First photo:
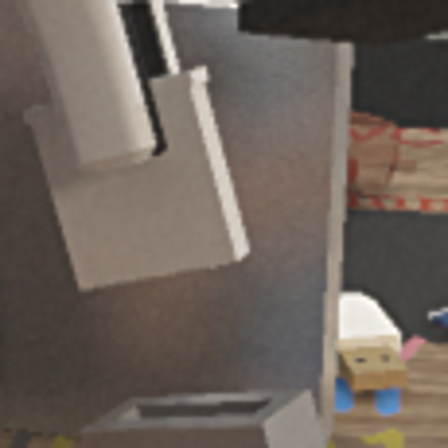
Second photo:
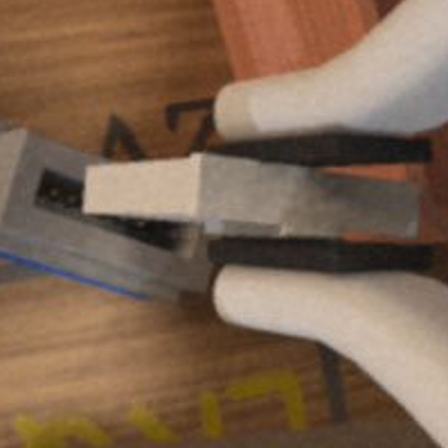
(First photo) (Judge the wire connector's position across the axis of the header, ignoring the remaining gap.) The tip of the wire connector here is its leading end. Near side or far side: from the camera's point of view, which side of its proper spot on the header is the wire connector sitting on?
Near side
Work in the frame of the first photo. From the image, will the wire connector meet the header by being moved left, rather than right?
Yes
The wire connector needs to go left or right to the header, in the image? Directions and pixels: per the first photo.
Left
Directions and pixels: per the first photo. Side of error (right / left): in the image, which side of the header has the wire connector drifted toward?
Right
